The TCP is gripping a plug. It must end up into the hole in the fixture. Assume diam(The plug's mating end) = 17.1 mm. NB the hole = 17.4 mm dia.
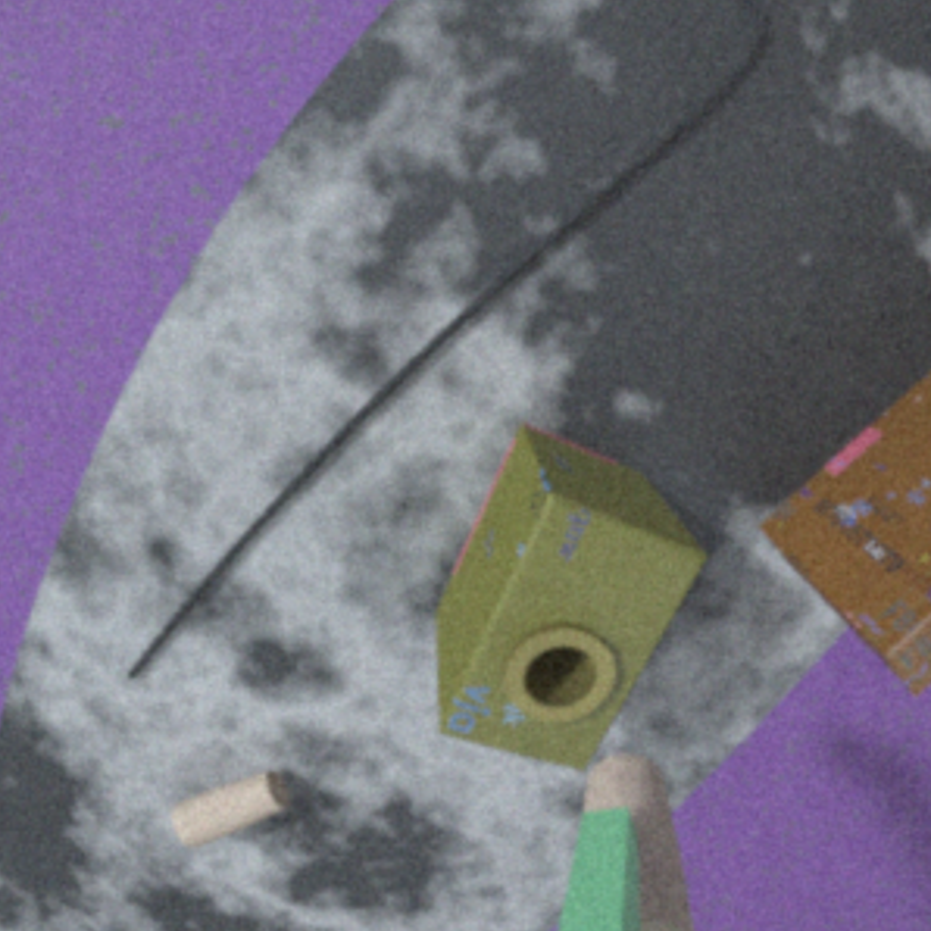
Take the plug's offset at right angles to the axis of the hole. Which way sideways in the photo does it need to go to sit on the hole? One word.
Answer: left

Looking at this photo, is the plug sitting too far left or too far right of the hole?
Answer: It's sitting too far right.

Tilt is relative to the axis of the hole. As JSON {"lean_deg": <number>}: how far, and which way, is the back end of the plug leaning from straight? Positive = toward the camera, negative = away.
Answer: {"lean_deg": 9}

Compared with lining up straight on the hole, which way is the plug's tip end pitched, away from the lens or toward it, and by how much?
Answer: Away from the lens, 9°

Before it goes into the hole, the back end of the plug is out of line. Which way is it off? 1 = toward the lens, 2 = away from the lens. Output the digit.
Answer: 1

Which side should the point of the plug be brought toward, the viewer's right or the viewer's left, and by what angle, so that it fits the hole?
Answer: The viewer's left, 10°
